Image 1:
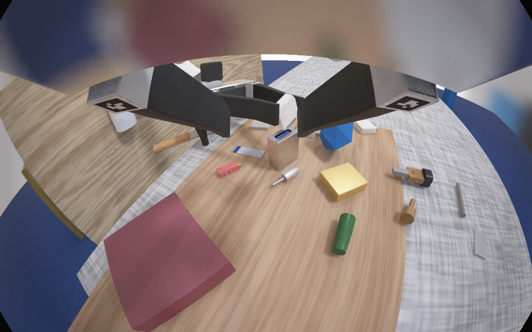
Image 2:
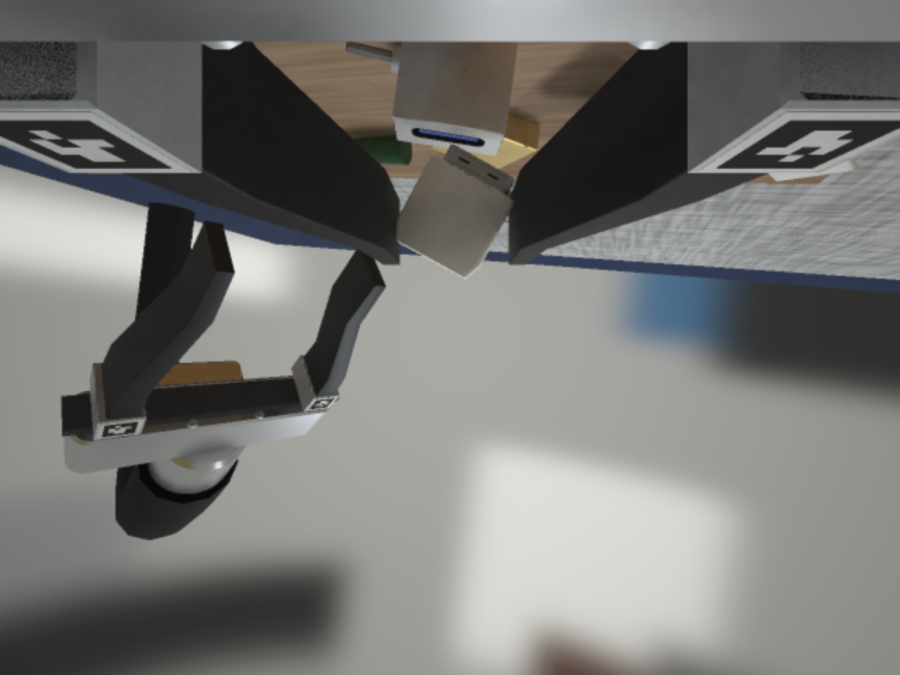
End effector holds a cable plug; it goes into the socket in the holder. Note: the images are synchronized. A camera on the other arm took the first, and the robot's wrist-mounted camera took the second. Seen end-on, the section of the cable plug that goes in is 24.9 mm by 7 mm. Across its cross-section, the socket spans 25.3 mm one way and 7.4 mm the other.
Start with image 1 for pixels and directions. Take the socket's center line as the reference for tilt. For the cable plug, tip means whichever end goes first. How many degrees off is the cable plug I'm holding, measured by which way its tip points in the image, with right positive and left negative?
11°

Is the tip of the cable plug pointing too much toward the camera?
No

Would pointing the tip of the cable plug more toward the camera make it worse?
No

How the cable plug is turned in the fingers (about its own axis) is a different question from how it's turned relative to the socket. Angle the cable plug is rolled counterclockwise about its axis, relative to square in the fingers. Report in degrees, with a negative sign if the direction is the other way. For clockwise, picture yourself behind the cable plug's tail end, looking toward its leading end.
1

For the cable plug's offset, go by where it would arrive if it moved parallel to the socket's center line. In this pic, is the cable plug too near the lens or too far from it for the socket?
Too far

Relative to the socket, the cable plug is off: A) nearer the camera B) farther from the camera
B

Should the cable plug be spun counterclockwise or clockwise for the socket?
Clockwise

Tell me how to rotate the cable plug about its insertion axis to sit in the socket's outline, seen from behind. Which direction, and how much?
Clockwise, 4 degrees

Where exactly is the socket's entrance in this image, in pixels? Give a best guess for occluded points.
[283, 133]

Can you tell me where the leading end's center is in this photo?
[288, 123]

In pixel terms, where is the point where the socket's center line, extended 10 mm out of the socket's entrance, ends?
[283, 126]

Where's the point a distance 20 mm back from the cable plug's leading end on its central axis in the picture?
[285, 112]

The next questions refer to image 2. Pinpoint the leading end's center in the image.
[482, 163]

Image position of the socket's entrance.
[448, 137]

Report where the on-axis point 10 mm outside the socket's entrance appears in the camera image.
[444, 167]

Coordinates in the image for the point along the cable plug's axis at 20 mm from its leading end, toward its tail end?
[454, 216]

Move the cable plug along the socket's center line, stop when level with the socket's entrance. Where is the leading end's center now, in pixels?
[485, 141]

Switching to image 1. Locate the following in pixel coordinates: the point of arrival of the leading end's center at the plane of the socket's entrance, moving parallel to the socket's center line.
[289, 129]
